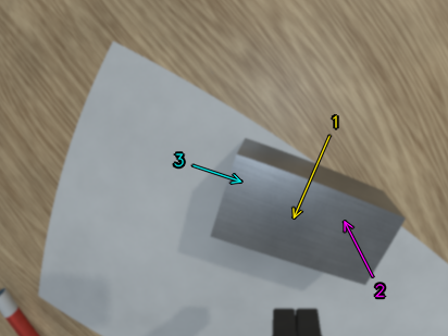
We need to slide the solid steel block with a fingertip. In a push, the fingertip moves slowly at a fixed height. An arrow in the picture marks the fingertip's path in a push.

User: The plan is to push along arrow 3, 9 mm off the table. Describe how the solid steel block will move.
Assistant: It slides along with almost no turn.
